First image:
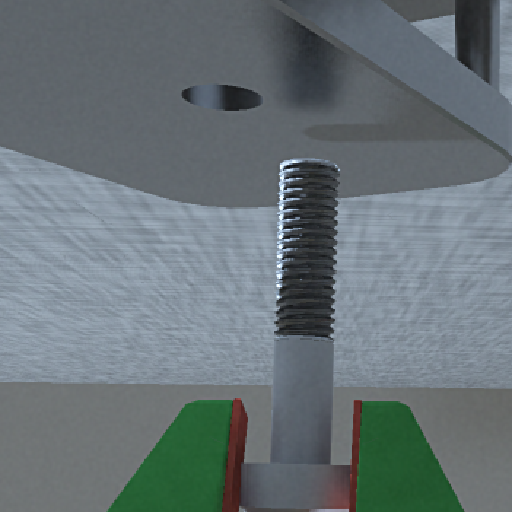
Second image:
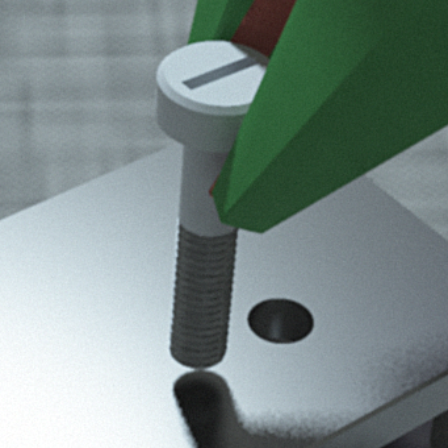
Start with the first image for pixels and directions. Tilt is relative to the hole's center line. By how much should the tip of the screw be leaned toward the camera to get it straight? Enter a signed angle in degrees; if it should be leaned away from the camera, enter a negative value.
2°
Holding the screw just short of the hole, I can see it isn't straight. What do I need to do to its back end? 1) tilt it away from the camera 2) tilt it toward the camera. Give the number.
1
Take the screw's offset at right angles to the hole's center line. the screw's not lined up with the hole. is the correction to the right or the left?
to the left
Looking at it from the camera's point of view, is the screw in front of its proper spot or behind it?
behind
